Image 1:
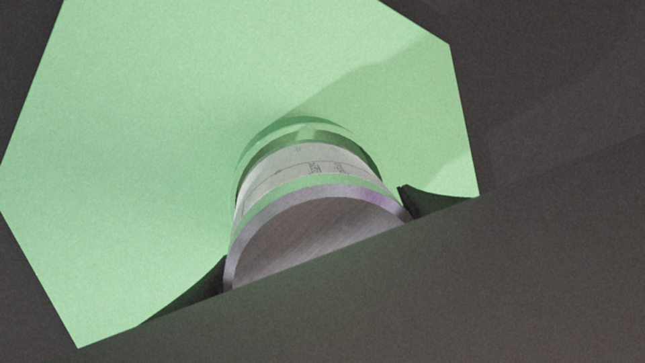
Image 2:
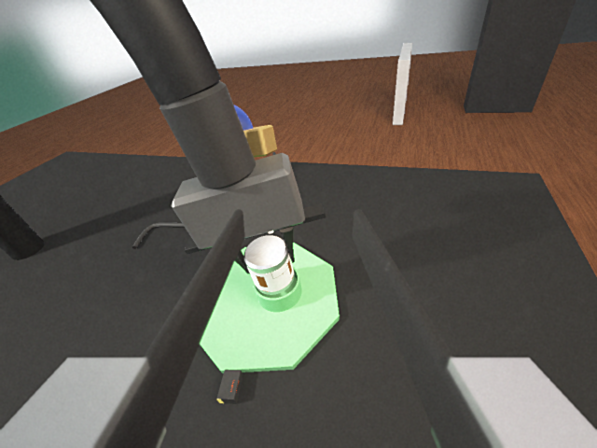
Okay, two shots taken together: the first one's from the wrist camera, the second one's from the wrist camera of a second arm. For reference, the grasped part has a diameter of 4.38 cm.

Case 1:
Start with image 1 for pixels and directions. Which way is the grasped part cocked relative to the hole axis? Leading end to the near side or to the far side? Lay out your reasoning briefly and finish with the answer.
If it were straight, the grasped part would be seen about 18° from end-on
It's seen about 21° from end-on
Its tail end leans 21 - 18 = 3° to the far side, so its leading end points to the near side
So: Near side
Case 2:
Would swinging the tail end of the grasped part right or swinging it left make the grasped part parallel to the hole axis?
Right
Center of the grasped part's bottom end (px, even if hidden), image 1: (309, 207)
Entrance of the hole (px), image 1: (311, 204)
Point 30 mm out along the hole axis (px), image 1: (326, 240)
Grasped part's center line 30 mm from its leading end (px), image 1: (321, 251)
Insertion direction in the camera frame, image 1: [-0.14, -0.25, 0.96]
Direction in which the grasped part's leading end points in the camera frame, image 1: [-0.12, -0.31, 0.94]
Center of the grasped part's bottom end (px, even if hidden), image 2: (274, 278)
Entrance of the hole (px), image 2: (276, 279)
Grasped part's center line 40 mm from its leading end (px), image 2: (266, 254)
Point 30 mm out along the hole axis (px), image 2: (271, 261)
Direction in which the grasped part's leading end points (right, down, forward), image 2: [0.15, 0.72, 0.67]
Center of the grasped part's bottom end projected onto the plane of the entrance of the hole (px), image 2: (275, 279)
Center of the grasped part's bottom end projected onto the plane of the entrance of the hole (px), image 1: (308, 205)
